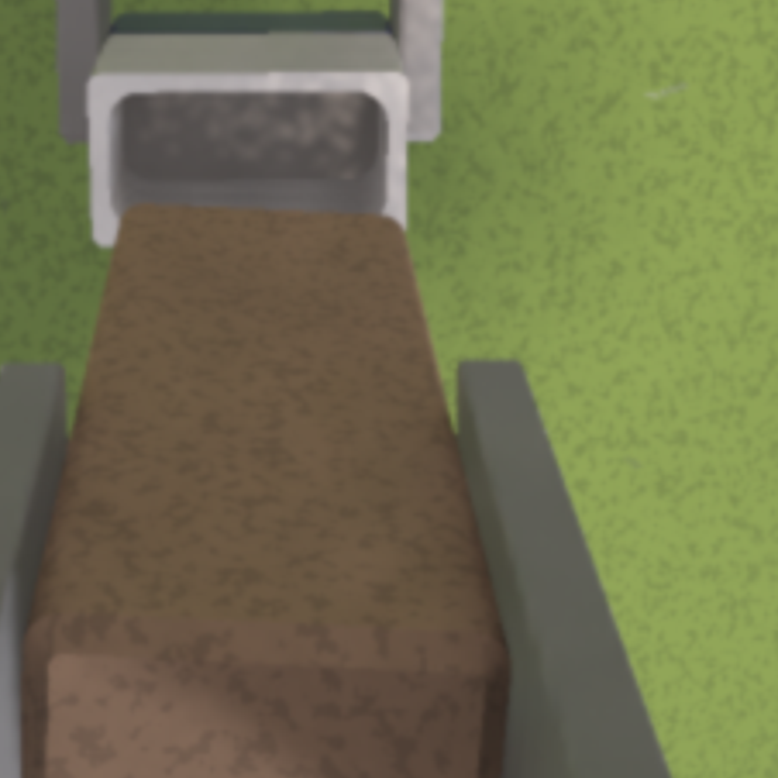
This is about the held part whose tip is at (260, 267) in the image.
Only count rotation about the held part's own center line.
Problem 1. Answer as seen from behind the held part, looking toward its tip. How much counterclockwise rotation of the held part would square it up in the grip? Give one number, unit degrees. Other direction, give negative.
3
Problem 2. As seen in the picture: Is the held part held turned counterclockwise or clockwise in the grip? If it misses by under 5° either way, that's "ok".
ok
